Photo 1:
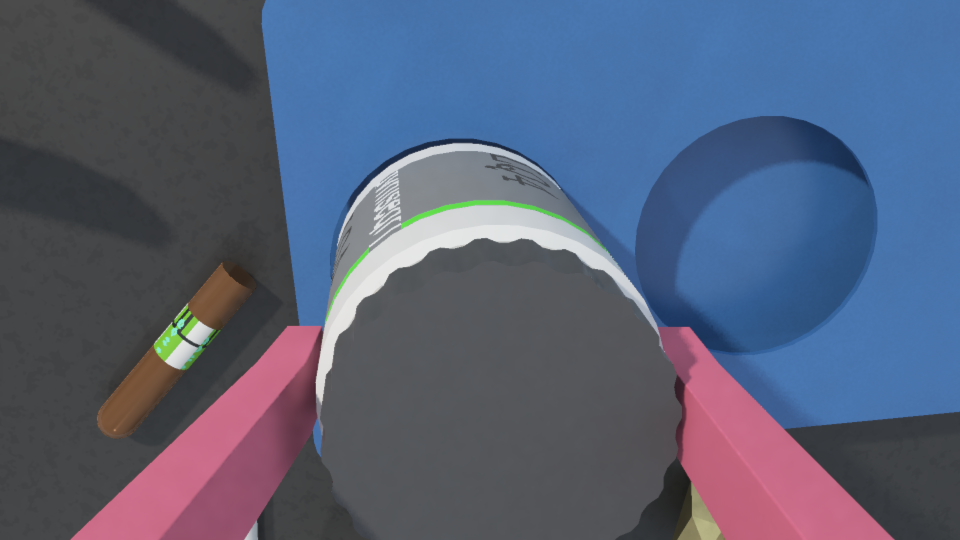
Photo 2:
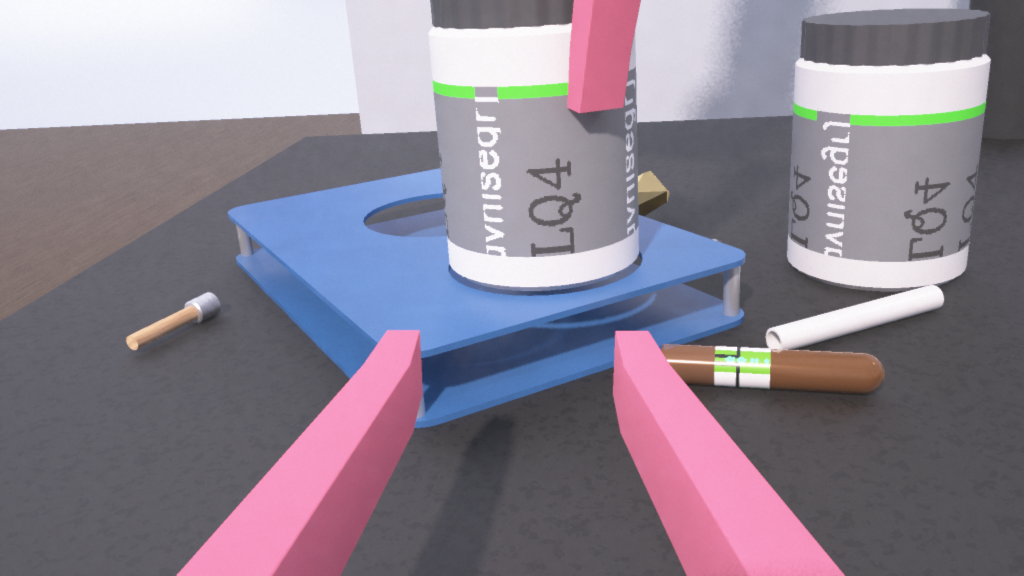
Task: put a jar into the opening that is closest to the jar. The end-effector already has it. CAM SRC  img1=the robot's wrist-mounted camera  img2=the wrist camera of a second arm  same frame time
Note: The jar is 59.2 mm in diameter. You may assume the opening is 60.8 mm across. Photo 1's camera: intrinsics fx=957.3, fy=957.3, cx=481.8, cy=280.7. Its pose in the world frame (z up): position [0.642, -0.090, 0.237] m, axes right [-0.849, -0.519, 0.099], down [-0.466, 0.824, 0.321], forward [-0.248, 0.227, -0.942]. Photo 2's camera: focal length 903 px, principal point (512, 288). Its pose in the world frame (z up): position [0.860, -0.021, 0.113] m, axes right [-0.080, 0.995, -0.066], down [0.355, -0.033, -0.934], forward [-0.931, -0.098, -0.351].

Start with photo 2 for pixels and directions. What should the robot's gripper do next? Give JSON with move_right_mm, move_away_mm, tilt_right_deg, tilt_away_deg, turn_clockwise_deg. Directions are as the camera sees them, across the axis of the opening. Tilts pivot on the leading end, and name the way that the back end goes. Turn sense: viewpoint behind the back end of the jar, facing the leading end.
{"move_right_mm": 0.3, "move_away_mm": -0.5, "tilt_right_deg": 0, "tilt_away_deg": 0, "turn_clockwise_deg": 0}
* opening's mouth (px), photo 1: (458, 265)
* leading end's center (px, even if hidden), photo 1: (461, 265)
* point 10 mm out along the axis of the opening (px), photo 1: (462, 278)
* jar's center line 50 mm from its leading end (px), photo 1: (481, 346)
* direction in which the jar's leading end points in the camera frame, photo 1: [-0.10, -0.32, 0.94]
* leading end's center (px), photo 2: (543, 259)
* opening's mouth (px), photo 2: (544, 260)
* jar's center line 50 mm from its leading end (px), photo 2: (535, 98)
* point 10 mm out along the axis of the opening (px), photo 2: (543, 230)
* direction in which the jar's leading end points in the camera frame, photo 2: [0.06, 0.93, 0.35]
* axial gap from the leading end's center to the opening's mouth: 0 mm
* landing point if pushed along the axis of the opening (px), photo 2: (543, 260)
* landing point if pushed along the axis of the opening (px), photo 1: (461, 265)
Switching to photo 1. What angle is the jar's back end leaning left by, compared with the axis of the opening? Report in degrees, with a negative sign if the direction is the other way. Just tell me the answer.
+0.1
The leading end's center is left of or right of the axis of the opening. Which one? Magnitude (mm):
right, 1 mm
